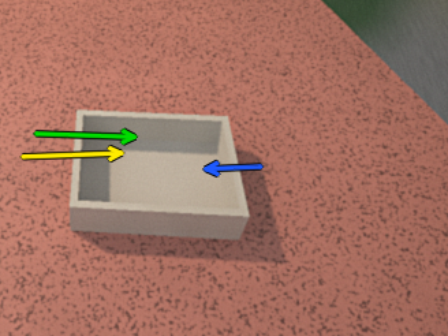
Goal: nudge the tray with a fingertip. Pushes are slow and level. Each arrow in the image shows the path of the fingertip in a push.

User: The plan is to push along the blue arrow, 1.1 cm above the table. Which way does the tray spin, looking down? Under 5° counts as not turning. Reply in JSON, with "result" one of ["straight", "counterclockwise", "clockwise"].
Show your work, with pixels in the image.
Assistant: The push goes from (260, 166) to (206, 168).
In the image, it goes mostly left.
The center of mass is at (152, 174).
The push's line passes through the center of mass.
Pushing left, through the center of mass, slides it with almost no turn.
Answer: {"result": "straight"}
